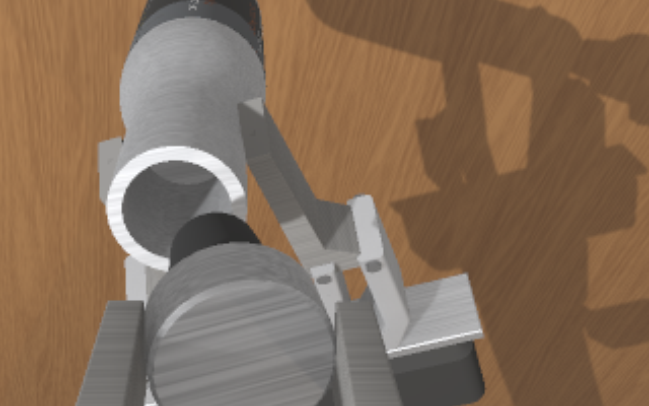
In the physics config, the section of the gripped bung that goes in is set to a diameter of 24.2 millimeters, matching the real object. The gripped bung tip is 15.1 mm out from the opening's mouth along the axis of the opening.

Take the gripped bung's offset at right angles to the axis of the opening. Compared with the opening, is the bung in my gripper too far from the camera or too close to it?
It's too far from the camera.
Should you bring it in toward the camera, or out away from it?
In toward the camera
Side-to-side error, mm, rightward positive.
9 mm
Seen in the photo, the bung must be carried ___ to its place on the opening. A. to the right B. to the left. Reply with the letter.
B
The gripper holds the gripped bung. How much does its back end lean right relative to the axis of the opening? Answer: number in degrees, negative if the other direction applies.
8.7
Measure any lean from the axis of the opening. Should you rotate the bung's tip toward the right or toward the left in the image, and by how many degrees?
Toward the right, 8.7°
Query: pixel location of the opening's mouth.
[176, 211]
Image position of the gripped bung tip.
[214, 251]
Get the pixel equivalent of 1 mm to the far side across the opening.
4.0
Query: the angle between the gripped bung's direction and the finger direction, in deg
8.7°
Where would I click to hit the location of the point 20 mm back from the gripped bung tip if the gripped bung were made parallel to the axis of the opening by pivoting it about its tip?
[211, 301]
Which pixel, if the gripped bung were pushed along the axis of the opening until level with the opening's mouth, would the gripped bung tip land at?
[216, 219]
